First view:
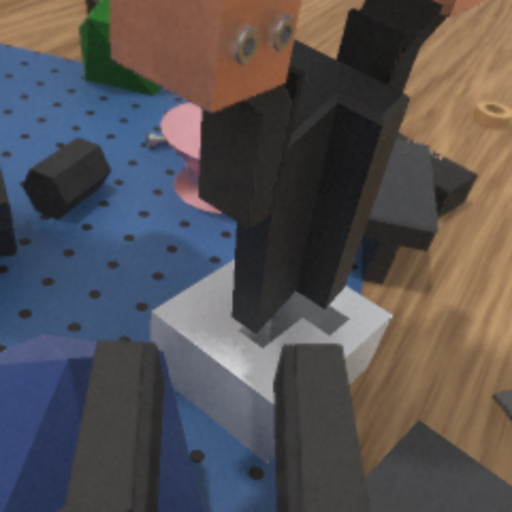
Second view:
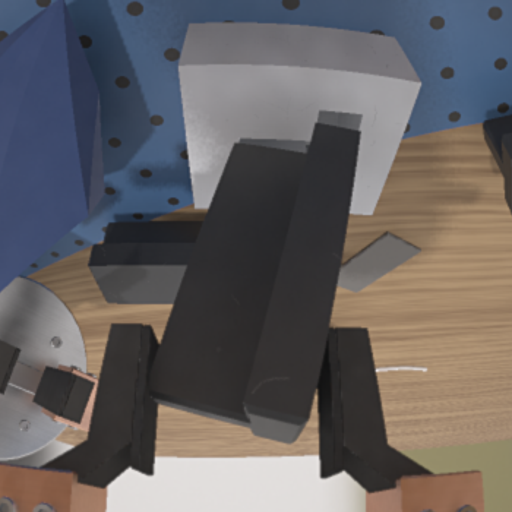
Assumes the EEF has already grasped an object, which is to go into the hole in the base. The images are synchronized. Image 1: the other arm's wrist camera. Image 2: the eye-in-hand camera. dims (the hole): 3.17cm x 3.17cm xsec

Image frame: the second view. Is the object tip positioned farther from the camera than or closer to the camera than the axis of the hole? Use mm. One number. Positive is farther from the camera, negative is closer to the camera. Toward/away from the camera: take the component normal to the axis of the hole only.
-3.9
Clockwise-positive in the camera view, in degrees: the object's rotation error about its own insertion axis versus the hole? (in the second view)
-4°
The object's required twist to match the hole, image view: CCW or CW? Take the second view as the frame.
CW
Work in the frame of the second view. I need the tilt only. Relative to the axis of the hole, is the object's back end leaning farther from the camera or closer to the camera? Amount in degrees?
farther, 2°
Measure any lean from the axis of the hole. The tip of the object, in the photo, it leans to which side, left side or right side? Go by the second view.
right
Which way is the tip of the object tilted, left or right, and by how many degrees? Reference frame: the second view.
Right, 15 degrees
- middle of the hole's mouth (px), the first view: [282, 315]
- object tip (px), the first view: [274, 295]
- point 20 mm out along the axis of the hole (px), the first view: [295, 265]
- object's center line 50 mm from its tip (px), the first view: [295, 170]
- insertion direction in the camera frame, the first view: [-0.11, 0.64, 0.76]
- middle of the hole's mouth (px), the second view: [296, 153]
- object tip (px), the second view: [293, 160]
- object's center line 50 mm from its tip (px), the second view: [246, 333]
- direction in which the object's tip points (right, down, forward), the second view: [0.26, -0.92, 0.29]
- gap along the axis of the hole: 7.0 mm
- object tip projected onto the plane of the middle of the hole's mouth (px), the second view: [292, 143]
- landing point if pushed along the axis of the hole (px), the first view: [270, 311]
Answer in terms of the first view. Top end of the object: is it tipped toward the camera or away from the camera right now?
toward
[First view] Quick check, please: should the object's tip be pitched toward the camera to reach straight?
Yes
